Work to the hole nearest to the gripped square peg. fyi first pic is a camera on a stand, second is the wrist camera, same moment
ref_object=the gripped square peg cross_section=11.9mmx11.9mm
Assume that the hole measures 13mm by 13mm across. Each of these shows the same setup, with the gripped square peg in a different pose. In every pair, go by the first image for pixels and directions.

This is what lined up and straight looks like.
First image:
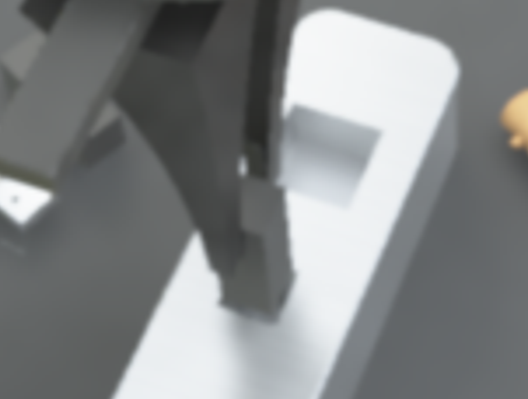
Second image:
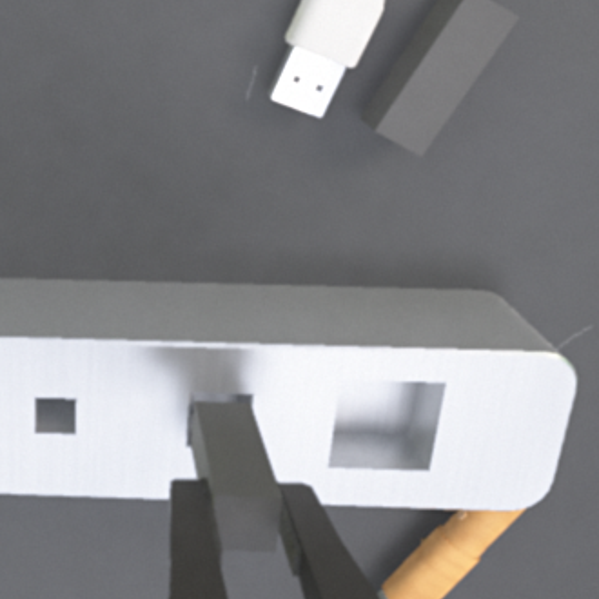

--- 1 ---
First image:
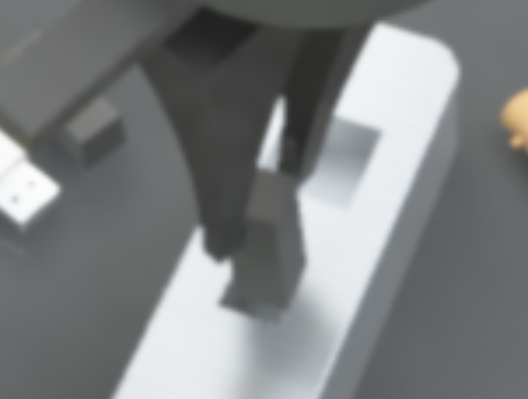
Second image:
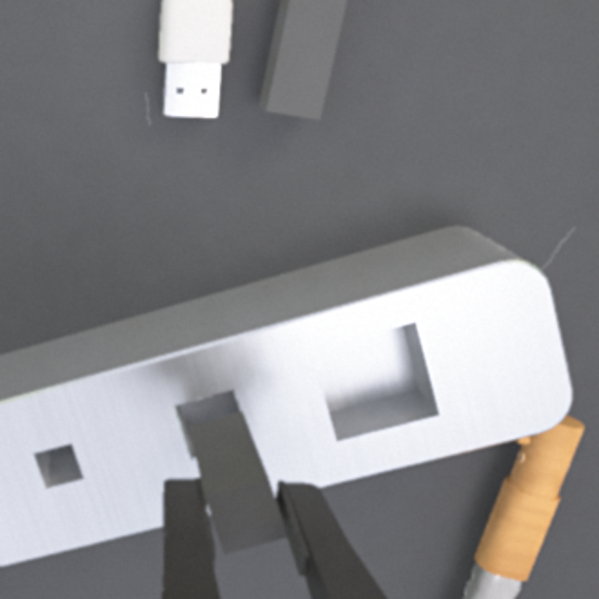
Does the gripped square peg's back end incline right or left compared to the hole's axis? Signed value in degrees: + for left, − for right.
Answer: +1

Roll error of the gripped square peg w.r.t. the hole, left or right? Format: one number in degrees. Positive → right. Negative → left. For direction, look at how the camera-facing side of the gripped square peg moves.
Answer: +1

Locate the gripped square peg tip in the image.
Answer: (271, 279)

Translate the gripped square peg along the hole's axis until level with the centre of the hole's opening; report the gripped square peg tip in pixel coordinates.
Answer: (272, 288)

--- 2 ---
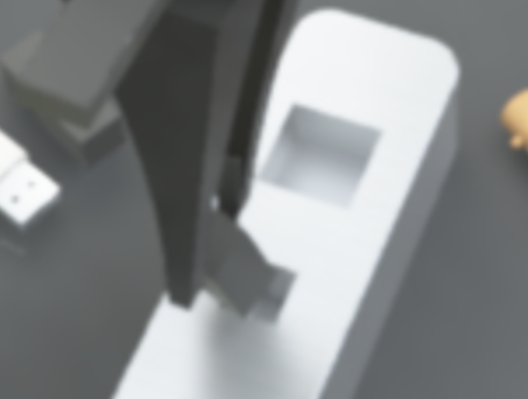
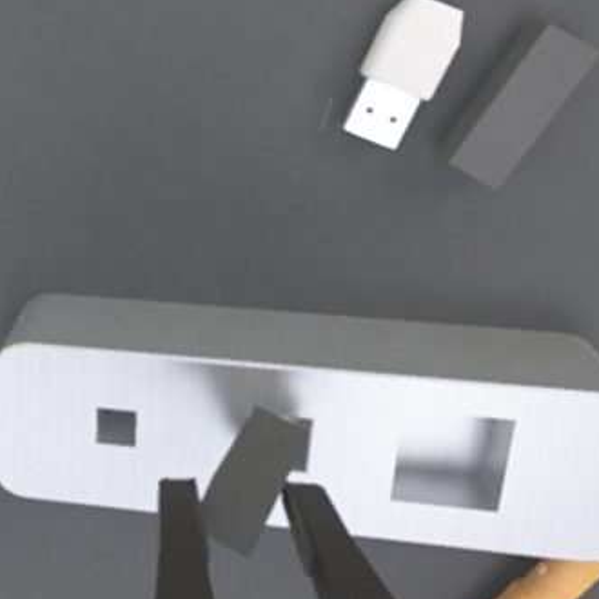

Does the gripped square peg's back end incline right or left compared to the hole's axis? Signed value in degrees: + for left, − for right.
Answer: +9

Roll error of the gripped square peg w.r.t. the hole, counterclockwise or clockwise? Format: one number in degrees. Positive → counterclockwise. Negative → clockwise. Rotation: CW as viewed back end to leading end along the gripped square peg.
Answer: -16

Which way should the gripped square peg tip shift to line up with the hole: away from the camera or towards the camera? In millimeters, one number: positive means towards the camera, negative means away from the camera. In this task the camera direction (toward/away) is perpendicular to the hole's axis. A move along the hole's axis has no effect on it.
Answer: -0.2

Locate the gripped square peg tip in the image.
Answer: (238, 281)

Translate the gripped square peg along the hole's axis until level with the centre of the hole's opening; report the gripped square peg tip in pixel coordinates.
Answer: (240, 292)

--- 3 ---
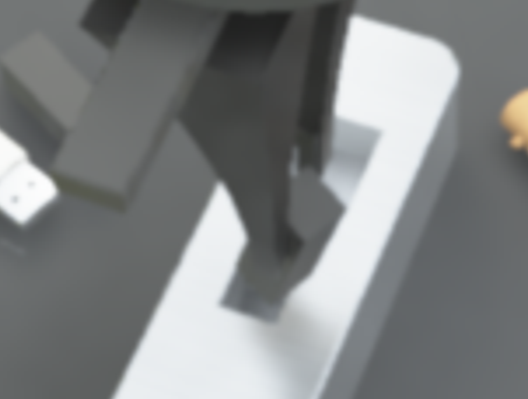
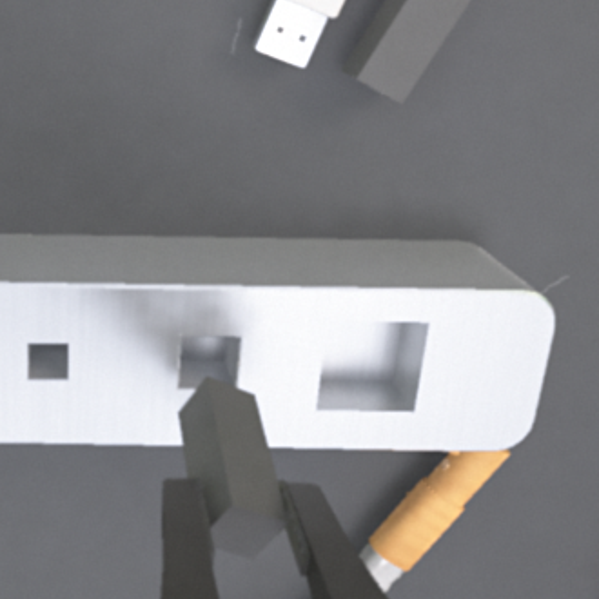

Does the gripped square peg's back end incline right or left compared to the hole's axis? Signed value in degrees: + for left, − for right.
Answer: -14

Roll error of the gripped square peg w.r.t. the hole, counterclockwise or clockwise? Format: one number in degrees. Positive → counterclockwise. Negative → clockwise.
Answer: -25

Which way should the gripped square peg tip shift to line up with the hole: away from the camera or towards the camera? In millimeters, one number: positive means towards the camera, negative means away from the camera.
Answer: -1.8

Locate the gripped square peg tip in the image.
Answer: (273, 270)

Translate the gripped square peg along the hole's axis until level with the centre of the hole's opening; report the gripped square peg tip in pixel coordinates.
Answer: (275, 294)

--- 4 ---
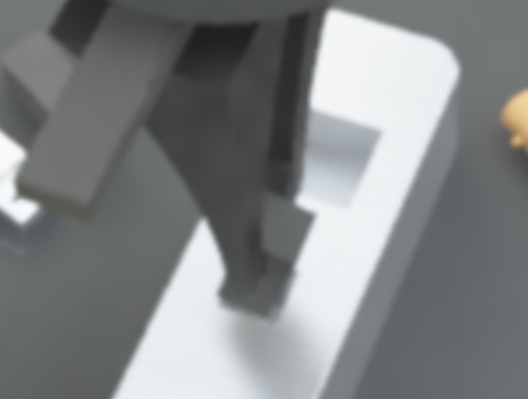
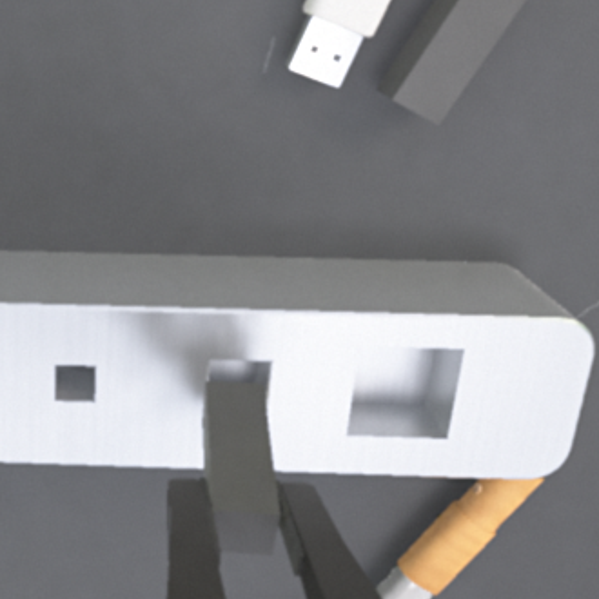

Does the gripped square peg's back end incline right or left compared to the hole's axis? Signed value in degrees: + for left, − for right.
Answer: -12

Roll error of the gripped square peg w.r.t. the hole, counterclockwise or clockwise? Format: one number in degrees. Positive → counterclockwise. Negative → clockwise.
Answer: +1

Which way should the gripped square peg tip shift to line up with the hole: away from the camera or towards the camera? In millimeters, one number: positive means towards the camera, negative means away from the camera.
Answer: -2.0

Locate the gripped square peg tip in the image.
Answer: (251, 282)

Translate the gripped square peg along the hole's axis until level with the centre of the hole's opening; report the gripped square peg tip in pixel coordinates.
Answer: (253, 298)
